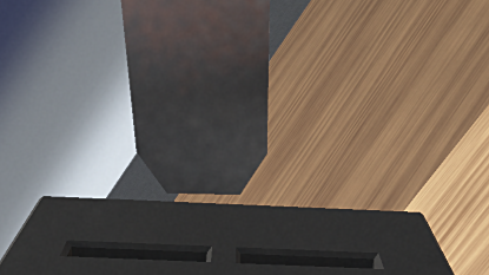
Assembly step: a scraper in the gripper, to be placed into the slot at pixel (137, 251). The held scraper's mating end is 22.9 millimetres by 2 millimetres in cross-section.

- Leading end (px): (203, 193)
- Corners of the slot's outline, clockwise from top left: (70, 242), (207, 248), (206, 259), (65, 253)
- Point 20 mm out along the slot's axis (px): (131, 144)
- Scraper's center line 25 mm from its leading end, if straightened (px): (205, 49)
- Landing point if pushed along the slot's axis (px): (203, 237)
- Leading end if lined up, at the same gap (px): (135, 204)

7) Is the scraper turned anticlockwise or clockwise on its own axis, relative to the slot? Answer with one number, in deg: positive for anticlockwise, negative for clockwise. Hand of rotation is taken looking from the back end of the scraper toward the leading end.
-2.9

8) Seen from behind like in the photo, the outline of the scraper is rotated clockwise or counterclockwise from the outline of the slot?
clockwise

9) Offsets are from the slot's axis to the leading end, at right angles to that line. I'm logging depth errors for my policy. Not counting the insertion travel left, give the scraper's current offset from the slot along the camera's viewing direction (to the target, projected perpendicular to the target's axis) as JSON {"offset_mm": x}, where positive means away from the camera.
{"offset_mm": 4.8}

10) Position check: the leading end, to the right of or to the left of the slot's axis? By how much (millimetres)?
Right, 12.1 mm

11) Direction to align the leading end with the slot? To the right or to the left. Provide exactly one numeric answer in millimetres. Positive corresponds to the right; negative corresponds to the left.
-12.1

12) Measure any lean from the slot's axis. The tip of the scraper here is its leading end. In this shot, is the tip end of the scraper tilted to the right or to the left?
It's tilted to the right.

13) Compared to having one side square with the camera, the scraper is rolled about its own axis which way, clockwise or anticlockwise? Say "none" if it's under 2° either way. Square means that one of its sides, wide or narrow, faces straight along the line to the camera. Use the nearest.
Clockwise
